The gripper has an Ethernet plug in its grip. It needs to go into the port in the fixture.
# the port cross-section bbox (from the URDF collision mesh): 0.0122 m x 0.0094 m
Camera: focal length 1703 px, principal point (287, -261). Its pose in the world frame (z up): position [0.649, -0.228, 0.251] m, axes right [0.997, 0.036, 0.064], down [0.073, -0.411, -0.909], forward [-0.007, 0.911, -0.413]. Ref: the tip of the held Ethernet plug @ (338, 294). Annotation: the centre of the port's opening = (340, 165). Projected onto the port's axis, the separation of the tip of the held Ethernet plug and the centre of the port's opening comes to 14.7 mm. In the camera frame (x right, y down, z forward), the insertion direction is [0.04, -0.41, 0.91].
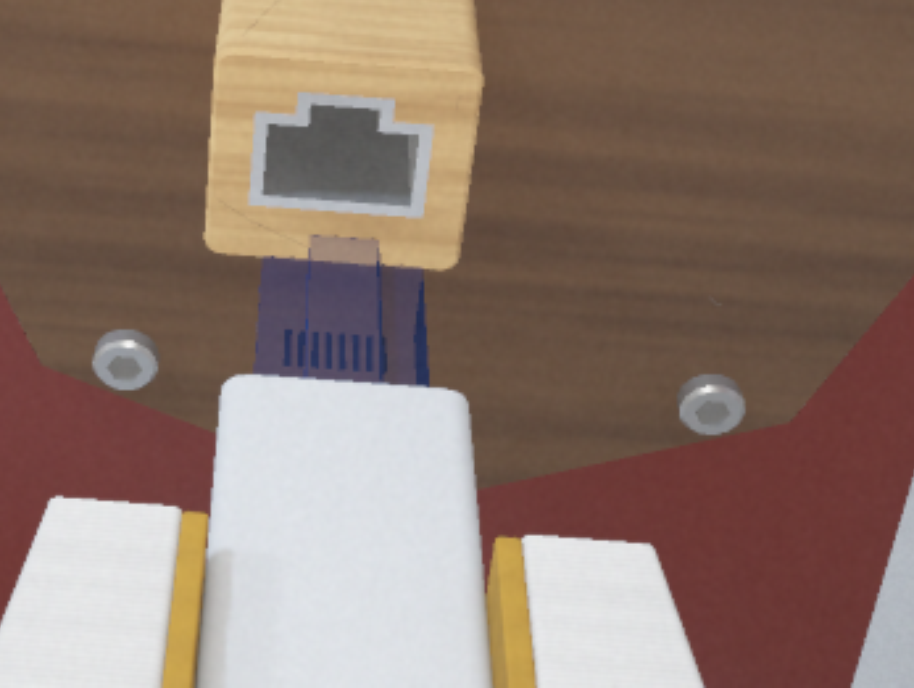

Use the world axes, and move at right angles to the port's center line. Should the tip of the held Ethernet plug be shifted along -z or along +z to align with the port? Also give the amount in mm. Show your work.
Move right ≈ 0.0 mm, along [1.00, 0.00, 0.07]
Move farther from the camera ≈ -0.1 mm, along [0.07, 0.00, -1.00]
z: 0.0 × 0.07 + -0.1 × -1.0 = 0.1 mm
Final answer: 0.1 mm +z
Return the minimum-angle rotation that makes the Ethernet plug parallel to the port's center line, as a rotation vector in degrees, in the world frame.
[0, 0, 0]
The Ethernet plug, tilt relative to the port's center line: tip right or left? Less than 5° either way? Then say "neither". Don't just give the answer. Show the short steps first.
Tip at (338, 294)
30 mm back along its center line: (337, 665)
If it were straight, that would be at (334, 666)
The difference has a component of 3.2 px right
At about 17.52 px/mm, that's 3.2 / 17.52 = 0.2 mm
Its back end leans asin(0.2 / 30) = 0° that way
Final answer: neither
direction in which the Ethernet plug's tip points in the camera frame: [0.03, -0.41, 0.91]
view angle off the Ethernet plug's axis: 42°
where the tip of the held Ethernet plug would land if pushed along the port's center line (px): (340, 166)
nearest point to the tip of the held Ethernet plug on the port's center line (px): (338, 293)
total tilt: 0°
